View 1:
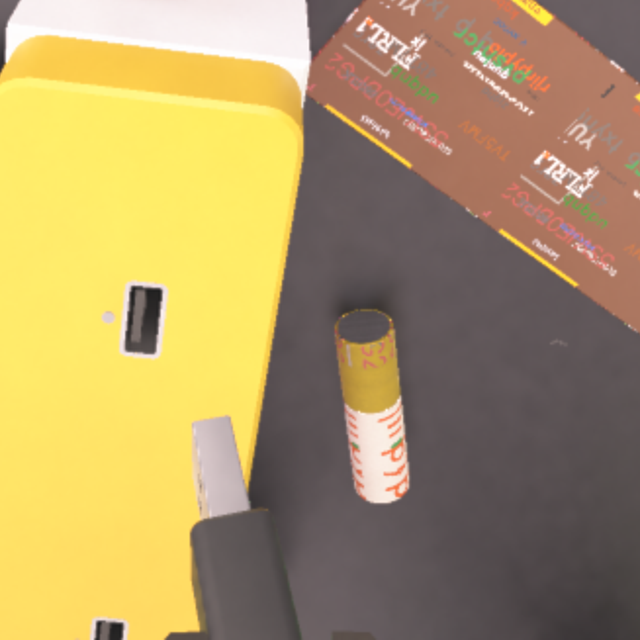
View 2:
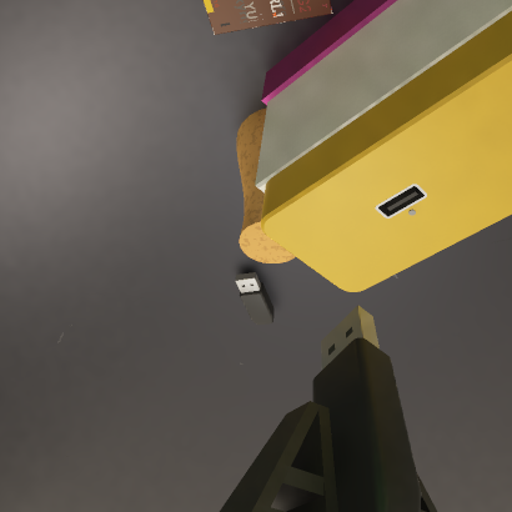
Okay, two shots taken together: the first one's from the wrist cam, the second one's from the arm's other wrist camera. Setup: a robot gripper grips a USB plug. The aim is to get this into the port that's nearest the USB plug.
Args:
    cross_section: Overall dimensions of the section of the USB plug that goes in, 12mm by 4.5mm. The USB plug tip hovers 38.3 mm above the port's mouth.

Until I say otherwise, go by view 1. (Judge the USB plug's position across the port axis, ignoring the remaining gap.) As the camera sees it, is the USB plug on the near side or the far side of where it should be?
the near side
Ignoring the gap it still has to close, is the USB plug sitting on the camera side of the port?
Yes
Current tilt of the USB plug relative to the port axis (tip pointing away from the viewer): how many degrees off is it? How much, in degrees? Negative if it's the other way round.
-15
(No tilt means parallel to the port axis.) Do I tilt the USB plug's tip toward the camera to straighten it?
No.
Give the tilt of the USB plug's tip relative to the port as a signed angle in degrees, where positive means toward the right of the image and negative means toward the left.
-15°
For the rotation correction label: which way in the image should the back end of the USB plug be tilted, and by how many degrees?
Left, 15°
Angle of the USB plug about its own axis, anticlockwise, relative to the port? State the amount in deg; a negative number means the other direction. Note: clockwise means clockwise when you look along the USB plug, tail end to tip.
+8
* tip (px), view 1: (210, 445)
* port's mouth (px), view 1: (143, 320)
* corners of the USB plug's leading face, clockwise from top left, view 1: (190, 420), (230, 413), (229, 469), (192, 476)
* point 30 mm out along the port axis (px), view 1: (118, 465)
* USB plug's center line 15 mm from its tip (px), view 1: (235, 570)
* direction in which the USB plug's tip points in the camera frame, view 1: [-0.22, -0.63, 0.74]
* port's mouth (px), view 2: (400, 201)
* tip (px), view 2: (346, 328)
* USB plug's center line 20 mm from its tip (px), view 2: (355, 402)
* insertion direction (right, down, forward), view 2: [0.00, -0.61, 0.79]
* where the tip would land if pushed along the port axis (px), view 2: (340, 202)
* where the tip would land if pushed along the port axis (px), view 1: (223, 259)
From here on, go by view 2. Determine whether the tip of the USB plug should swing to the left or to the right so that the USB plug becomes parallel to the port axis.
right
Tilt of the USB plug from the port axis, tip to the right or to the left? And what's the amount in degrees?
left, 4°
